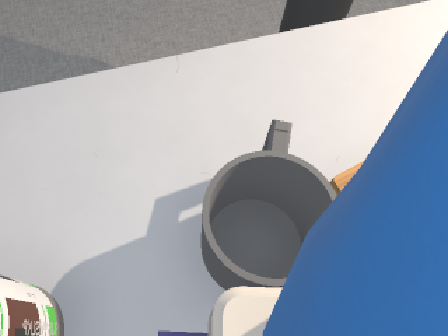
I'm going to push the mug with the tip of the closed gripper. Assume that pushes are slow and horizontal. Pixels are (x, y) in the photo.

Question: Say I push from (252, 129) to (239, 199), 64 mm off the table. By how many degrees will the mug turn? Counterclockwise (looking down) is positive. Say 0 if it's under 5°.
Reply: 15
